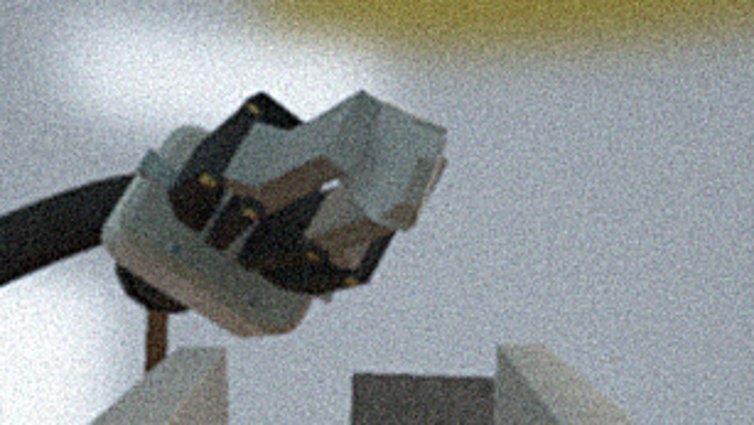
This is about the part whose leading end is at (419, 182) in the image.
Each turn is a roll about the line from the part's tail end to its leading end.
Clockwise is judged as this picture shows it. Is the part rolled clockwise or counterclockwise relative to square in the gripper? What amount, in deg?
Counterclockwise, 18°
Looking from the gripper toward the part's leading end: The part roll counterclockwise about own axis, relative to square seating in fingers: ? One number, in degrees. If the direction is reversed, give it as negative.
-18
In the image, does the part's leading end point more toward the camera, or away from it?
Toward
